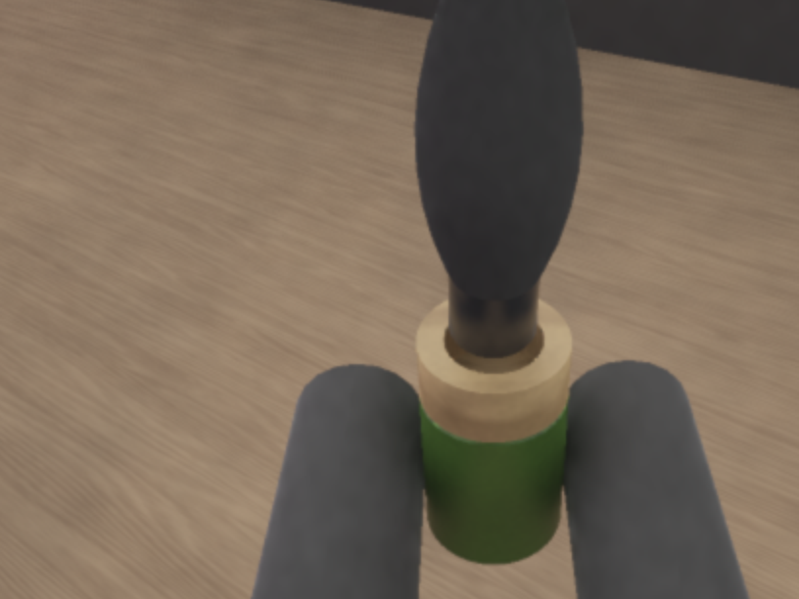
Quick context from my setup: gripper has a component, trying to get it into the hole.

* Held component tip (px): (492, 327)
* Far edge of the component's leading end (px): (492, 295)
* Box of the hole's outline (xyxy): [444, 307, 543, 372]
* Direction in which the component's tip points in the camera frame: [-0.01, 0.71, 0.71]
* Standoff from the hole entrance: 1.5 mm
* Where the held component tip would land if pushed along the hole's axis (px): (492, 339)

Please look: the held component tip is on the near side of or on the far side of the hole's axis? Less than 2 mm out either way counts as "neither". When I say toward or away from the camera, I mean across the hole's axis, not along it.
neither

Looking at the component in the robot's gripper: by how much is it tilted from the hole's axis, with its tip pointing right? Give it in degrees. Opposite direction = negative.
-1

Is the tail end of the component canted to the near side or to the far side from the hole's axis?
Near side
